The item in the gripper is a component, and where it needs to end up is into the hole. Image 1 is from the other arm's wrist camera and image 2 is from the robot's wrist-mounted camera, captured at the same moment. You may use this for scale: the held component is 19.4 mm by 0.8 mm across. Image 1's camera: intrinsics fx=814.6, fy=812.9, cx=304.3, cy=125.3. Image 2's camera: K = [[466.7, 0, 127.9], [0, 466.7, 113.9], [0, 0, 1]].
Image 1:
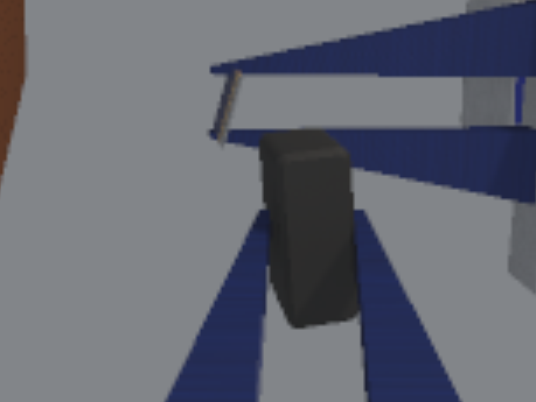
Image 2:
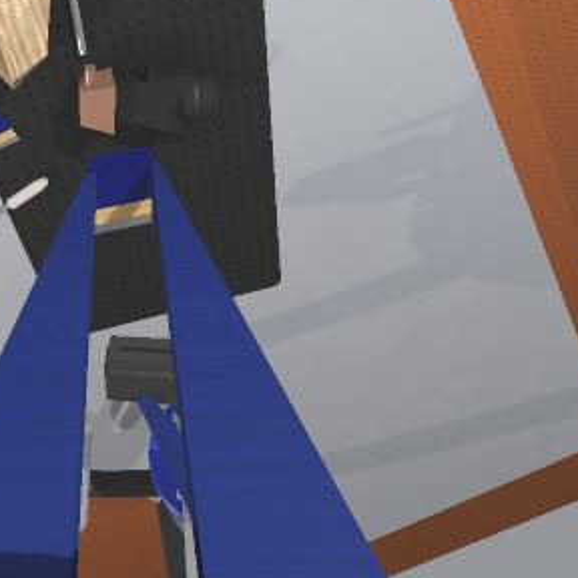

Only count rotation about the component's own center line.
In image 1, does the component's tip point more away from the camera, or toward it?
Toward
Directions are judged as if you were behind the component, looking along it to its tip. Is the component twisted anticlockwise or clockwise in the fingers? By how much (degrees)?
14° anticlockwise
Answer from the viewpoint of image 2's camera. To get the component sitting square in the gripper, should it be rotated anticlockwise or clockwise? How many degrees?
14° clockwise
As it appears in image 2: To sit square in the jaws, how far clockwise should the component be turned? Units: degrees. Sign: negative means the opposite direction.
14
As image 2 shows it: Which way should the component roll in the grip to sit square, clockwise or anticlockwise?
Clockwise
